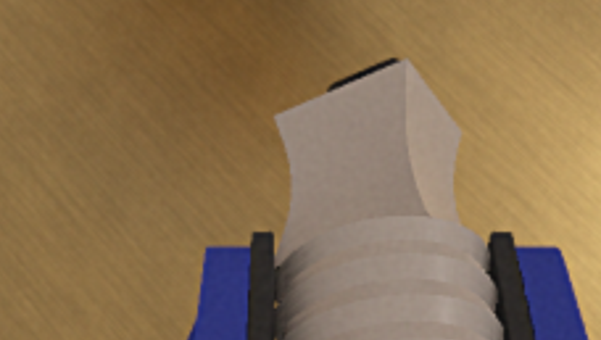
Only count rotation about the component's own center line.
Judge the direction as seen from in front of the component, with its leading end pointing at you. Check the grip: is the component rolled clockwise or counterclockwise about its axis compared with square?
Clockwise
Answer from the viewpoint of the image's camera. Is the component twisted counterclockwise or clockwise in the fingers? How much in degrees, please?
Counterclockwise, 31.6°
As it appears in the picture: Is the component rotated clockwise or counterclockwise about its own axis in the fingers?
Counterclockwise
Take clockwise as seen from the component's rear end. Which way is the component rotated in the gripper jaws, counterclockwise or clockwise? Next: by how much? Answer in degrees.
Counterclockwise, 31.6°
